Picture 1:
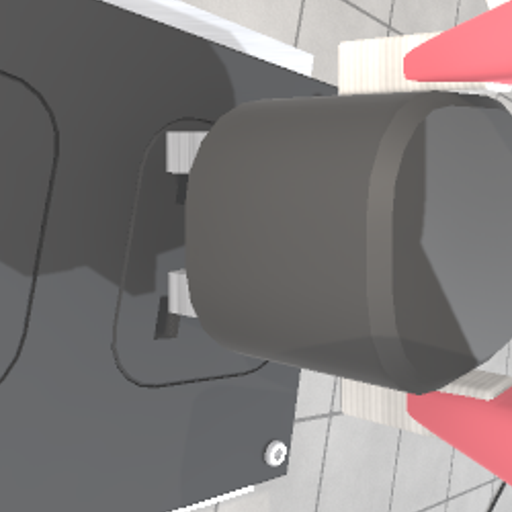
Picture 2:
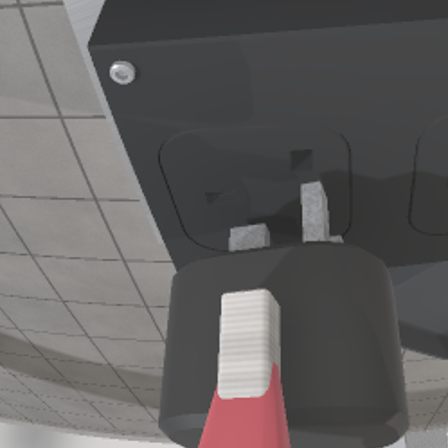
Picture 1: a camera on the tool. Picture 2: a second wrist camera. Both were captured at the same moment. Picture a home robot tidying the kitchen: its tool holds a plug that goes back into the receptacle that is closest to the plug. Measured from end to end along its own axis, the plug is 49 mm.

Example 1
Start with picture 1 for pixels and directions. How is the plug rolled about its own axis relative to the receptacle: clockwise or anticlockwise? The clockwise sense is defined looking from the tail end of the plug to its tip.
anticlockwise
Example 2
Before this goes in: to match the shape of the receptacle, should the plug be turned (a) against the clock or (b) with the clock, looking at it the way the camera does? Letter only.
b
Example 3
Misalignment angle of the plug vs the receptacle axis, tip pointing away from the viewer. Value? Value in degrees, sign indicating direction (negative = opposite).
0
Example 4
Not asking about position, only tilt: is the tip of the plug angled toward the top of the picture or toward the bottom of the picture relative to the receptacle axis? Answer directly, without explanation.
down
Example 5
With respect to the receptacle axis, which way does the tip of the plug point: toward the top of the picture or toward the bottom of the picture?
down
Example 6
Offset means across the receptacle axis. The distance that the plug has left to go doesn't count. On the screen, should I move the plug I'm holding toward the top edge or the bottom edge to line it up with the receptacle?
bottom
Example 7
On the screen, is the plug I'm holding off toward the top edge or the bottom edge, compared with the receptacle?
top
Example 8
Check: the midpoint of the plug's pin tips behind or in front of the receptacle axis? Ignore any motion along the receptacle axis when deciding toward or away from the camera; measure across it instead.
in front
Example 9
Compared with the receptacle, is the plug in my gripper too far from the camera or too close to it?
It's too close to the camera.
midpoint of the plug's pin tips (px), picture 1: (222, 215)
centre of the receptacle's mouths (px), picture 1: (223, 252)
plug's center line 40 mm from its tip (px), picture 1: (419, 230)
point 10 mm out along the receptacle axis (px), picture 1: (263, 259)
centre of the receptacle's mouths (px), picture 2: (260, 196)
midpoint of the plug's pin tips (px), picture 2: (282, 224)
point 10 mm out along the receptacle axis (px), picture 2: (259, 234)
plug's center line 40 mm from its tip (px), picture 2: (285, 398)
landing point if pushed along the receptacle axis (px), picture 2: (282, 212)
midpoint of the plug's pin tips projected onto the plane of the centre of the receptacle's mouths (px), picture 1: (210, 213)
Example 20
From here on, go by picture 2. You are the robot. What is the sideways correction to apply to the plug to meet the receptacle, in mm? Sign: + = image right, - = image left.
-4.9 mm
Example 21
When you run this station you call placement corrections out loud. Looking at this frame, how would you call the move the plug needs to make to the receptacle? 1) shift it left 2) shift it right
1
